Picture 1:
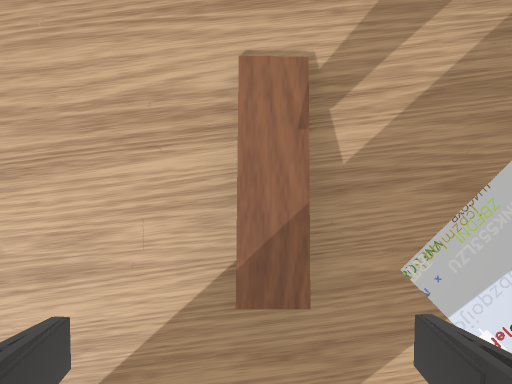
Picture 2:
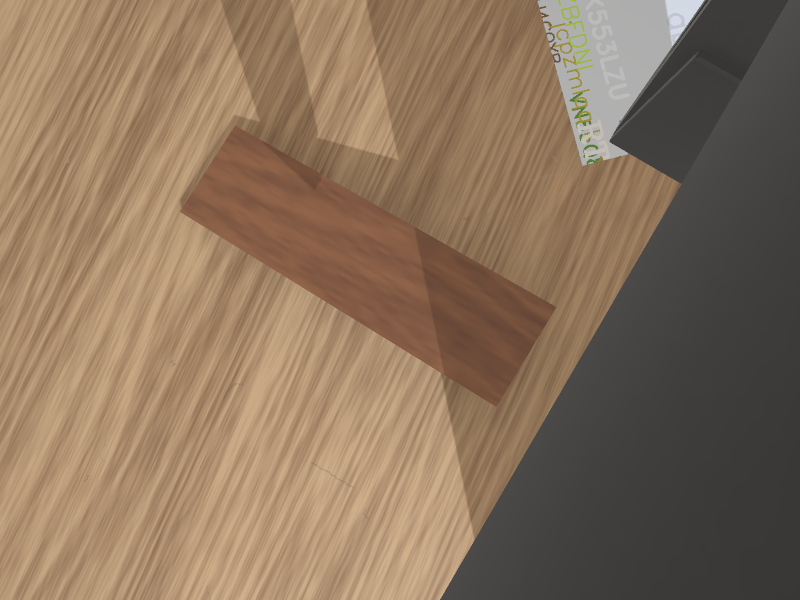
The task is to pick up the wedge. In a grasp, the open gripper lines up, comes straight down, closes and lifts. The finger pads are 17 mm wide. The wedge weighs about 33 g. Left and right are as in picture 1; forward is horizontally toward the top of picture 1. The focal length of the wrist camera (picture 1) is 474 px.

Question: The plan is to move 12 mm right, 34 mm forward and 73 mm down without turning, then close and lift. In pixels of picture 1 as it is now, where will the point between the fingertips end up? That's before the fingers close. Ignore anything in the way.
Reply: [269, 209]

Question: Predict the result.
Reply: It's held firmly, and lifts cleanly.

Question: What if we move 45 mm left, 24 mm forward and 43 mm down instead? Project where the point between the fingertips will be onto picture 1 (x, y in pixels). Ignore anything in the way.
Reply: [131, 242]
